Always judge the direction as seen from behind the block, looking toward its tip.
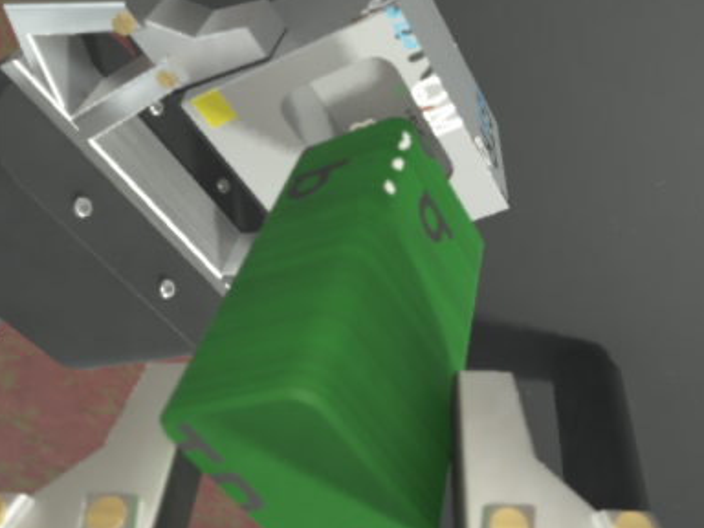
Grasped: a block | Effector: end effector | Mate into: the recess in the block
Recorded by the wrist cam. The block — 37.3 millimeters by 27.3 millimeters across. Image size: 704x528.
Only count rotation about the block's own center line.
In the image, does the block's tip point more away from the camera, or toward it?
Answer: away

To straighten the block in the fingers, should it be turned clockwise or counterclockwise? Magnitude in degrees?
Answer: clockwise, 29 deg

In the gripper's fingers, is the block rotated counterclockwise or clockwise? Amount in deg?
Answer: counterclockwise, 29 deg
